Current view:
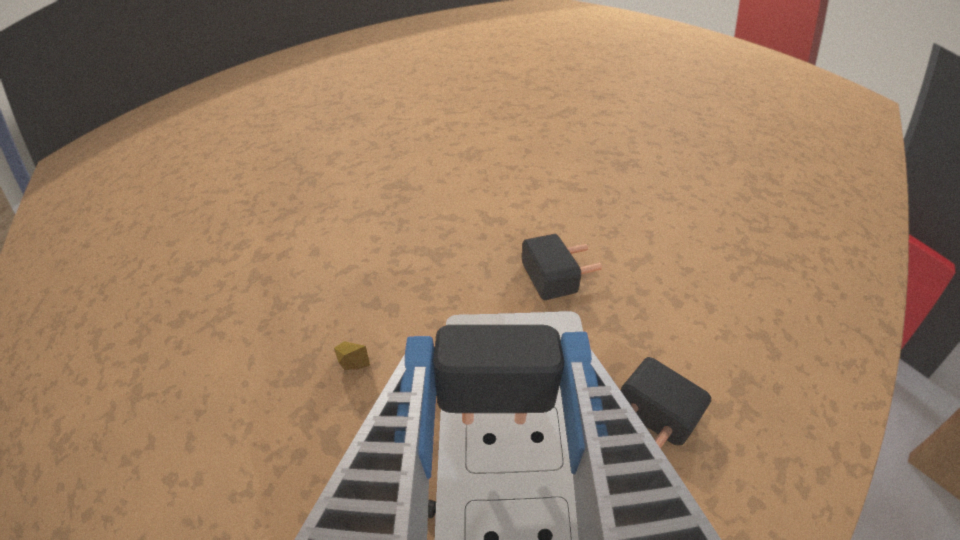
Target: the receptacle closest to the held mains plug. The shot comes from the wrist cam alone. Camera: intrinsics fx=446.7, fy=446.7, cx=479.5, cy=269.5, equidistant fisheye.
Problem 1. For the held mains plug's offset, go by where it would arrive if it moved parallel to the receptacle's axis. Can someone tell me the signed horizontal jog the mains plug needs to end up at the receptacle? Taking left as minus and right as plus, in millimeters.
+7.5 mm

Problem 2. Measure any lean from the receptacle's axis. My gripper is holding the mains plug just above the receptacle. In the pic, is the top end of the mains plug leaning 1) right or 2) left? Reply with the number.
1

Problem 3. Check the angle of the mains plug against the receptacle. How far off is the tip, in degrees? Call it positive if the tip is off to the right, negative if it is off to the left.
-2°

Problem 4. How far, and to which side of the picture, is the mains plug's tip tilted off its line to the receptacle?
2° to the left

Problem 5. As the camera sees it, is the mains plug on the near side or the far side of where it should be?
the near side

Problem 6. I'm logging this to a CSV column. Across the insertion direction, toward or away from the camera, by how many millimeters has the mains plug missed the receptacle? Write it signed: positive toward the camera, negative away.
1.3

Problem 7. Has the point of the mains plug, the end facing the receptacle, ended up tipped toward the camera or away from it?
Toward the camera
